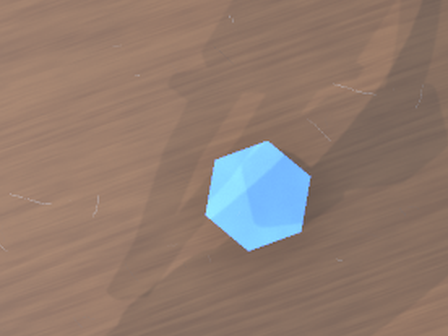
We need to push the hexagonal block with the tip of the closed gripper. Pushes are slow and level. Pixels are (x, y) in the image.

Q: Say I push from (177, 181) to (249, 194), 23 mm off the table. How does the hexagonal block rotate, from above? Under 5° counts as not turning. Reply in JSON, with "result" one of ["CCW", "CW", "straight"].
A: {"result": "straight"}
